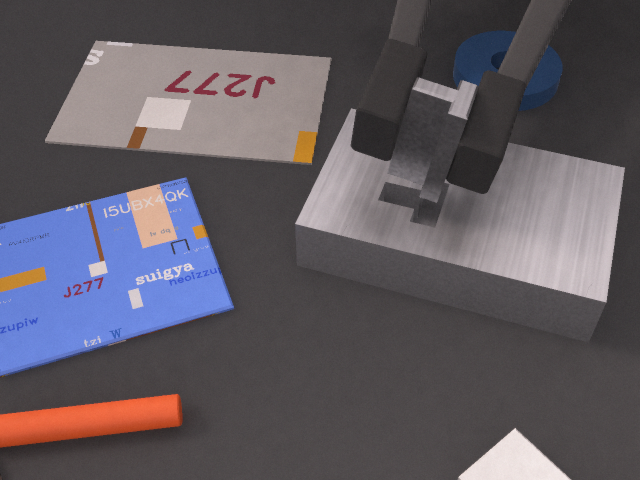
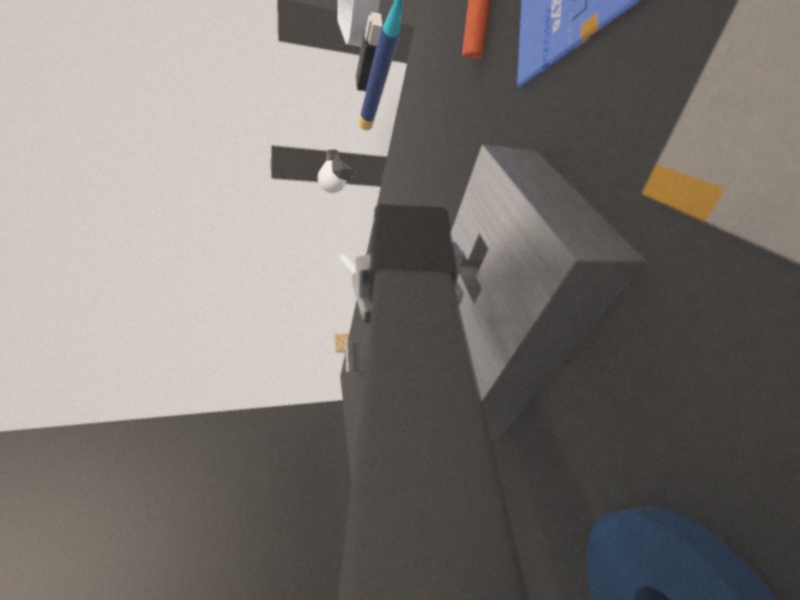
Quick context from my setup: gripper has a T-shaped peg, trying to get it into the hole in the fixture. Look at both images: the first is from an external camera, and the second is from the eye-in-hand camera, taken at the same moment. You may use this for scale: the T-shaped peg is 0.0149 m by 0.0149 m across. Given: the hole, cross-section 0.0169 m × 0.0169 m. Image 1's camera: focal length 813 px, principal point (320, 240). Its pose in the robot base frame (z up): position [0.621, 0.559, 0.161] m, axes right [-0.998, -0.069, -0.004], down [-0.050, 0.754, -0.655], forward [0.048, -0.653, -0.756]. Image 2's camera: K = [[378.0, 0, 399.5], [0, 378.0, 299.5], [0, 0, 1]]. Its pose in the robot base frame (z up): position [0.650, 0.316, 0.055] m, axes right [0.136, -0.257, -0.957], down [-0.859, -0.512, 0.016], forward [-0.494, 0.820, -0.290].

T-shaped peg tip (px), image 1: (415, 177)
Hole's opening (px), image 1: (411, 198)
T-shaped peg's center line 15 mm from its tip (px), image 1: (430, 134)
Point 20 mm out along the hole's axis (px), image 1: (418, 142)
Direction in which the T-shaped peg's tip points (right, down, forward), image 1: [-0.16, 0.68, 0.72]
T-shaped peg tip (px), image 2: (456, 267)
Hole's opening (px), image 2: (473, 263)
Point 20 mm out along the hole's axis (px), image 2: (407, 263)
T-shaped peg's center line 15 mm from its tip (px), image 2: (405, 276)
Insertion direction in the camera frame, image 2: [0.96, -0.02, 0.29]
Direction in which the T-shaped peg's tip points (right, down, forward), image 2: [0.95, -0.18, 0.25]
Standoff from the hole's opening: 6 mm
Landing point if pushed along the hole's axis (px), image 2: (475, 268)
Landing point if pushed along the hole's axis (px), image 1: (413, 193)
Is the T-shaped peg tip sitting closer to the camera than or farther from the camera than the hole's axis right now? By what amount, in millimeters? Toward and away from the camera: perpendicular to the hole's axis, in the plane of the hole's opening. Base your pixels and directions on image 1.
2 mm farther
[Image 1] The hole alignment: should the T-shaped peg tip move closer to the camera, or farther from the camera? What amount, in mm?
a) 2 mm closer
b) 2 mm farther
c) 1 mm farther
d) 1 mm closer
a
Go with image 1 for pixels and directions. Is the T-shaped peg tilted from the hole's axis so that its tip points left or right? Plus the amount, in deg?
8.7 deg left
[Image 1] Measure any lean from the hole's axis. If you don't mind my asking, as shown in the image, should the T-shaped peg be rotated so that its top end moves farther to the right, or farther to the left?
Its top end should move 8.7° farther to the left.
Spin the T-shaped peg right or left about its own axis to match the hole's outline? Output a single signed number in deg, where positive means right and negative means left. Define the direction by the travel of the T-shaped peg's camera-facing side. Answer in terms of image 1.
0.0
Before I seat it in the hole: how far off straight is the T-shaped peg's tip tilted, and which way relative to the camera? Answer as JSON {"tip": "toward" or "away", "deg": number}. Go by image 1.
{"tip": "toward", "deg": 3.9}
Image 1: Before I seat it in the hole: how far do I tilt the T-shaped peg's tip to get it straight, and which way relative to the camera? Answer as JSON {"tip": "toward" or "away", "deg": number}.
{"tip": "away", "deg": 3.9}
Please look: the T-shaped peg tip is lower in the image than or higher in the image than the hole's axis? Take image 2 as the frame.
Lower
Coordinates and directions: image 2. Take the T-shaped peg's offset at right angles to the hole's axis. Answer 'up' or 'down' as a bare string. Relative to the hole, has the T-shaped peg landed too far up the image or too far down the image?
down
